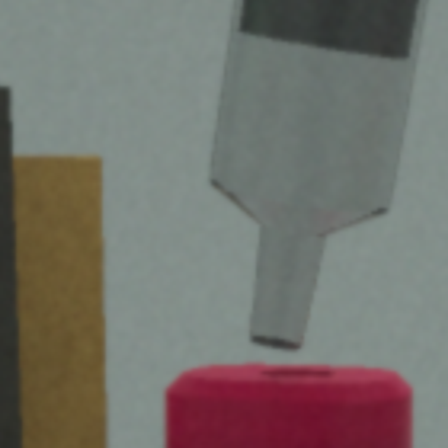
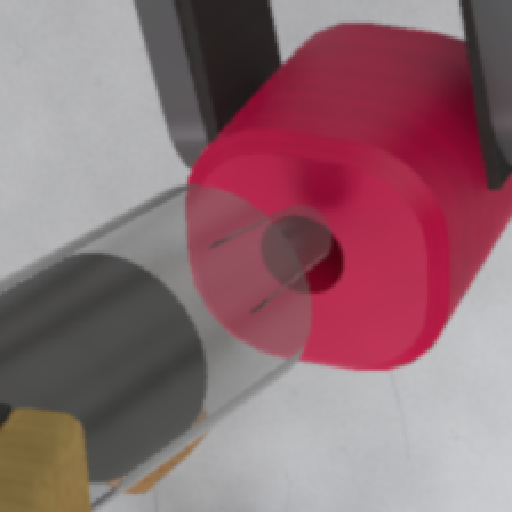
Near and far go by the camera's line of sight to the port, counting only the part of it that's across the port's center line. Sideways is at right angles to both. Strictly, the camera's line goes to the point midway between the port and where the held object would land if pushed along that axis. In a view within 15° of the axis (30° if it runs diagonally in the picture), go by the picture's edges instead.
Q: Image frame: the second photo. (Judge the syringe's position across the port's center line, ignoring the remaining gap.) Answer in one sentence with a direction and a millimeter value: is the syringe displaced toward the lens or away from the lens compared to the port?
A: It is displaced 4 mm toward the lens.
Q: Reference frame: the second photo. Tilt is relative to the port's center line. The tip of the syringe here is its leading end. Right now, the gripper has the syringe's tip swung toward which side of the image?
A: Right
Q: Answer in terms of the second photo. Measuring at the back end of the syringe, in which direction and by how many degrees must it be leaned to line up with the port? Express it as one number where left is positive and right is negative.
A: -12°
